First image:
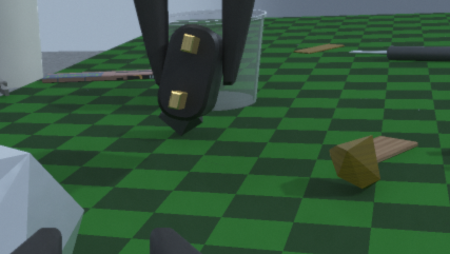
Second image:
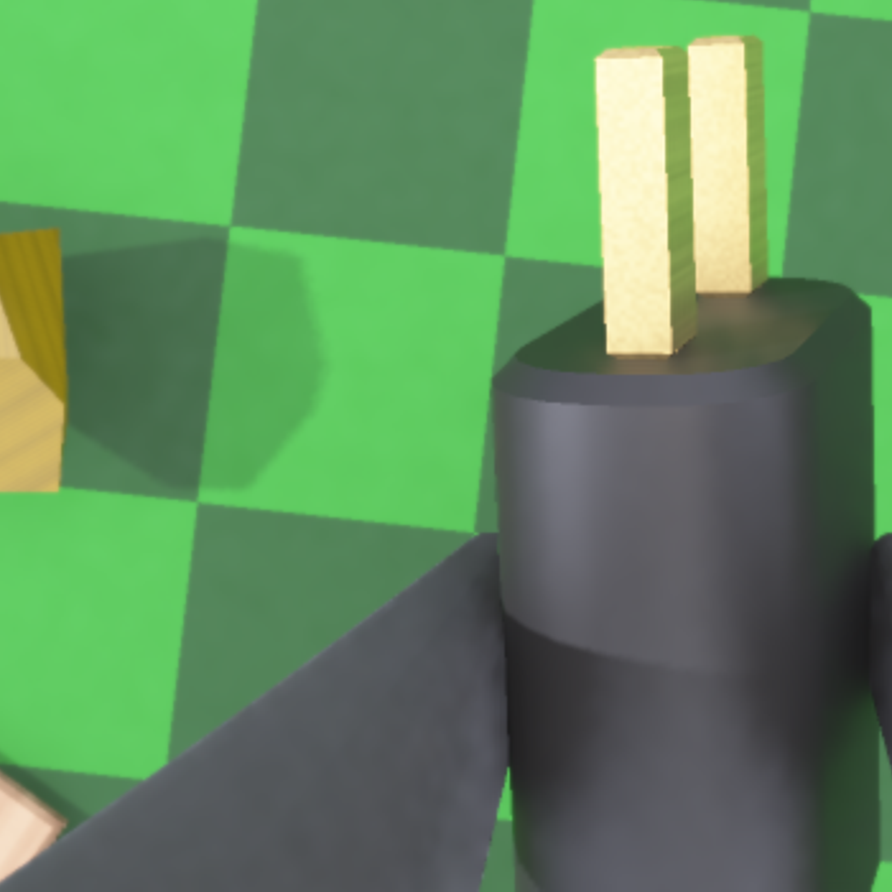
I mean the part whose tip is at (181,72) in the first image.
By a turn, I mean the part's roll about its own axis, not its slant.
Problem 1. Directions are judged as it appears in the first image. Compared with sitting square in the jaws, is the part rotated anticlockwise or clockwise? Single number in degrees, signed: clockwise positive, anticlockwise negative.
14

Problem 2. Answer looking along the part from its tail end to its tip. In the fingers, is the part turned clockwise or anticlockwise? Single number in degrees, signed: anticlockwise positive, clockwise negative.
14

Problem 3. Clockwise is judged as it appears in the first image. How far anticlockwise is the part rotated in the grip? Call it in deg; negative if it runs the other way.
-14

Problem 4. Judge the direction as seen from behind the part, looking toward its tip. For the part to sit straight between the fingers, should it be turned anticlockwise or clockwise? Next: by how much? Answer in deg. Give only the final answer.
clockwise, 14°

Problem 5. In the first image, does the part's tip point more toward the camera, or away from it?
toward
